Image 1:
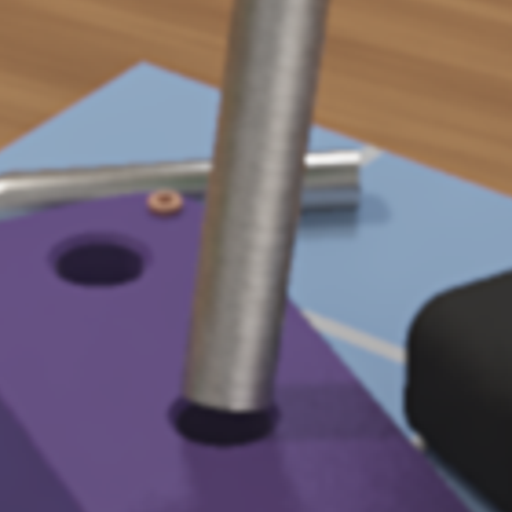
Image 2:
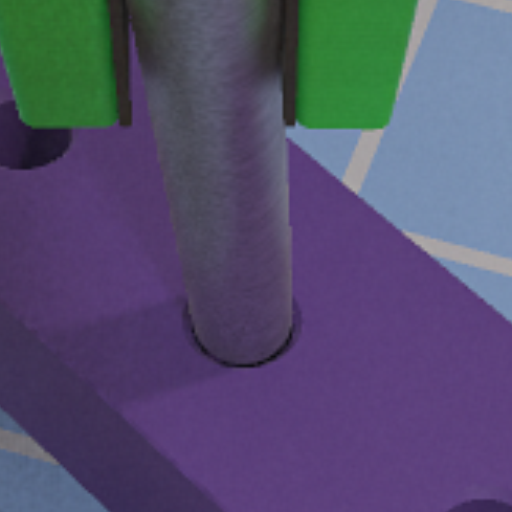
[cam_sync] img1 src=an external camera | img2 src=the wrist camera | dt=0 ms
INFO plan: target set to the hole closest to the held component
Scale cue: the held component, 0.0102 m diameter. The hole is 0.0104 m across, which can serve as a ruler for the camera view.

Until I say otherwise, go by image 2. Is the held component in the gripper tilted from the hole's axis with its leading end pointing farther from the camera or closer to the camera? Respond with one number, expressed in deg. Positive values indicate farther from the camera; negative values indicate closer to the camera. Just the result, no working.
20

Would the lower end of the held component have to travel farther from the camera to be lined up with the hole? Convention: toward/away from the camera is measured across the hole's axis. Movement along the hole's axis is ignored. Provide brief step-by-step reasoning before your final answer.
Image 2: leading end at (242, 314), hole at (242, 320)
Image 1: leading end at (226, 396), hole at (223, 415)
Let g be the gap along the axis, d the offset away from image 2's camera, and s the offset to the right in image 2
s ≈ 0.0 mm
In image 2 it looks 0.6 mm out along the axis: 0.66 g + 0.75 d = 0.6
In image 1 it looks 2.1 mm out along the axis: 0.84 g - 0.53 d + 0.15 s = 2.1
Solving: g = 1.9 mm, d = -0.9 mm
Final answer: yes

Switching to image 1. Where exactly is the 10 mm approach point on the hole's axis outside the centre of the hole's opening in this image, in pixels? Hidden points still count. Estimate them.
(224, 336)

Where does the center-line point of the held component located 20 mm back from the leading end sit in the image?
(251, 214)

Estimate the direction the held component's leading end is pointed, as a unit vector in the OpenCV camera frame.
[-0.12, 0.94, 0.31]

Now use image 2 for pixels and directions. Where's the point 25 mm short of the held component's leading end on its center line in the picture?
(228, 202)

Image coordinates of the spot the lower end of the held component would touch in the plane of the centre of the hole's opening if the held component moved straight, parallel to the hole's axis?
(242, 327)

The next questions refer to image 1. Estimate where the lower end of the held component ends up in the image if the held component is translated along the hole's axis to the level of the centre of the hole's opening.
(225, 411)
